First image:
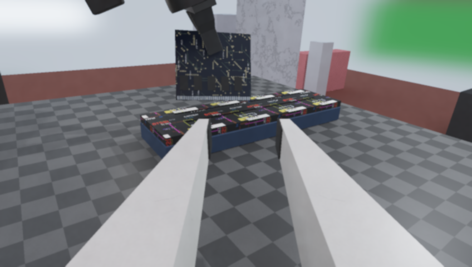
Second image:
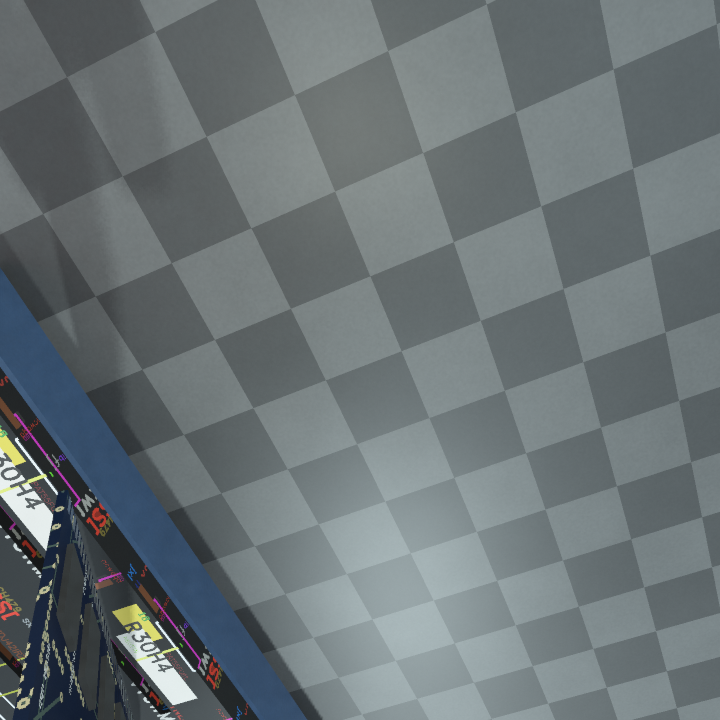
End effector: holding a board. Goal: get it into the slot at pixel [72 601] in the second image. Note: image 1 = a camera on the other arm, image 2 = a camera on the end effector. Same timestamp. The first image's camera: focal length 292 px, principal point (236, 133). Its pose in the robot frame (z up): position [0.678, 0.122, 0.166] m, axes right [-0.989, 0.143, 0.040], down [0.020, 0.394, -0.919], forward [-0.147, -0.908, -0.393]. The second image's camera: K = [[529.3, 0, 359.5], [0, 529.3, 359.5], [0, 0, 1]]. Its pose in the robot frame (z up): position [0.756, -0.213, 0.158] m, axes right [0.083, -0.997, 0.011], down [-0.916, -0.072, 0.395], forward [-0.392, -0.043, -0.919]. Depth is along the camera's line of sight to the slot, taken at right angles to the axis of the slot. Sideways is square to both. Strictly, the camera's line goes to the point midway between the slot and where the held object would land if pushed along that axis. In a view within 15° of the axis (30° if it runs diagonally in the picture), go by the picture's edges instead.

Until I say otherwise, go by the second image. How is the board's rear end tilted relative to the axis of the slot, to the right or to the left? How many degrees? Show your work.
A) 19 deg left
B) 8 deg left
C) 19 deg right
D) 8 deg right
Leading end at (106, 639)
10 mm back along its center line: (104, 682)
If it were straight, that would be at (84, 684)
The difference has a component of 16.8 px to the right
At about 5.29 px/mm, that's 16.8 / 5.29 = 3.2 mm
Its rear end leans asin(3.2 / 10) = 19° that way, so its leading end points to the left
So: C
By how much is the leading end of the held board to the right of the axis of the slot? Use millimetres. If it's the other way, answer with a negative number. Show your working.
Leading end at (106, 639), slot at (72, 601)
Gap along the axis ≈ 5.4 mm
Pushed straight in, it lands at (116, 617)
Its miss has a component of 46.8 px to the right
Scale that way ≈ 4.75 px/mm
Offset = 46.8 / 4.75 = 9.9 mm
So: 9.9
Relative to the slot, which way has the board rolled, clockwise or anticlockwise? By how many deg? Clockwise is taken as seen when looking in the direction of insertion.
clockwise, 22 deg
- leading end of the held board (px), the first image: (214, 100)
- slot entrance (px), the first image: (211, 108)
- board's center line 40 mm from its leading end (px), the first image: (214, 61)
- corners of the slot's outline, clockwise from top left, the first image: (174, 113), (241, 102), (243, 103), (175, 114)
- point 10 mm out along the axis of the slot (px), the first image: (211, 98)
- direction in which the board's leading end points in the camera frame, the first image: [0.01, 1.00, 0.05]
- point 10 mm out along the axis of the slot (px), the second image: (47, 642)
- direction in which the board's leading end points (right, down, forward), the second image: [-0.36, -0.40, 0.84]
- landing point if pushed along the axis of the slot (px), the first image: (214, 105)
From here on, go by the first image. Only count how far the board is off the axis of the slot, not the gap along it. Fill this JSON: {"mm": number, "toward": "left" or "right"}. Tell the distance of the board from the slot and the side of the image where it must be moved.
{"mm": 3.4, "toward": "left"}
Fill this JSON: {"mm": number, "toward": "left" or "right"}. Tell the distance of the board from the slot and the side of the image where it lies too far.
{"mm": 3.4, "toward": "right"}
